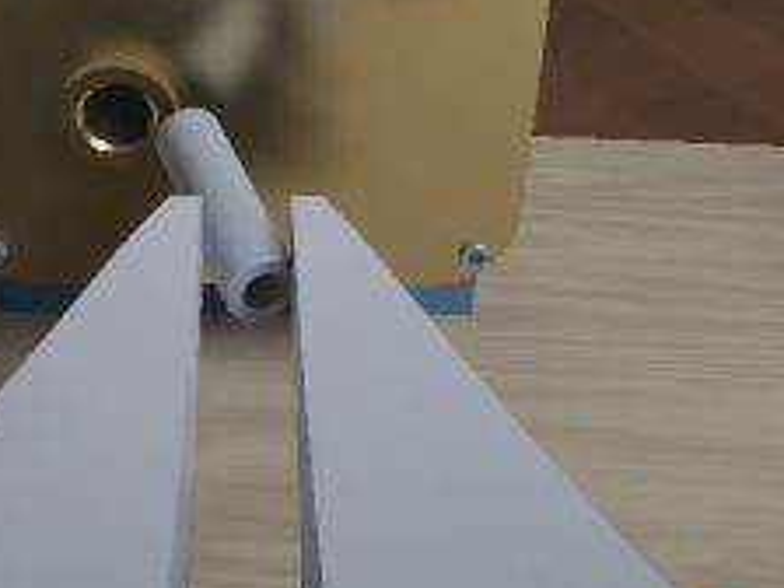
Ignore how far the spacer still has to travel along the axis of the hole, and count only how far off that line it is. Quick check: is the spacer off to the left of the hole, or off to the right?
It's off to the right.

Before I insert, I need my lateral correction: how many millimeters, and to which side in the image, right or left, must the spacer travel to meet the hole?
8.8 mm, left

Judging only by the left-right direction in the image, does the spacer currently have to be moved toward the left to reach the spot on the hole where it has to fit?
Yes

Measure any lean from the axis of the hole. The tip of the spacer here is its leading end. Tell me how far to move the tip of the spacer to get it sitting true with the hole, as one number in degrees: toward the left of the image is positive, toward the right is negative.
-18°

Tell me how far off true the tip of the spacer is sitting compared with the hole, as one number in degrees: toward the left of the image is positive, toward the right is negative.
18°
